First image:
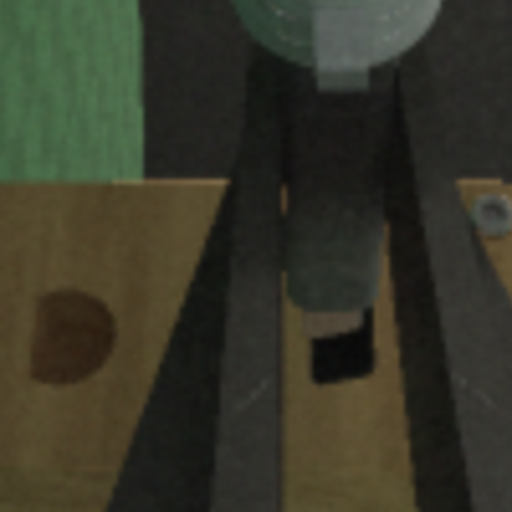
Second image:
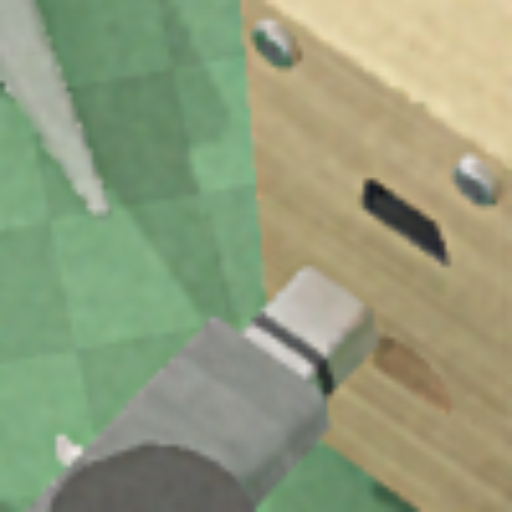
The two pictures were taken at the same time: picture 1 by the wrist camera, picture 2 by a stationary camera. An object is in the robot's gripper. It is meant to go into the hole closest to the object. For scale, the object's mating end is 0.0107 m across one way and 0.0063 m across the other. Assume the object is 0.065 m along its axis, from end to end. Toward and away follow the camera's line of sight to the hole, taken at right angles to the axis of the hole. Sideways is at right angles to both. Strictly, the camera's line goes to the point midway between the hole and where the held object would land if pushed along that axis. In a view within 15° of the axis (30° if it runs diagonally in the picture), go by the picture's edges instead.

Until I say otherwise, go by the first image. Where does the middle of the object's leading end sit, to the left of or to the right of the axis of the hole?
left

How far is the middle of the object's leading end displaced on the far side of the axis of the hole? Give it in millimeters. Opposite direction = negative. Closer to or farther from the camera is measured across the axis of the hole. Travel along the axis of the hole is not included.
-0.6
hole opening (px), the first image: (341,337)
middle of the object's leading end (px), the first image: (330,295)
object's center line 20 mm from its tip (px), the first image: (332,196)
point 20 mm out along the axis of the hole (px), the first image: (344,248)
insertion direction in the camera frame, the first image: [0.00, 0.59, 0.80]
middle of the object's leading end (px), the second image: (340,300)
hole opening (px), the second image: (404,219)
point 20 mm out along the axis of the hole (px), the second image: (278,350)
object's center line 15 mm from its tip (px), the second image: (245,400)
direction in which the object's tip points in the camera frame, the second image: [0.63, -0.70, 0.34]
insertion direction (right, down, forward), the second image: [0.63, -0.70, 0.34]
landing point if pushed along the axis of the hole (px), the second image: (408,229)
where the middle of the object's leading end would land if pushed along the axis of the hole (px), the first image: (329,341)
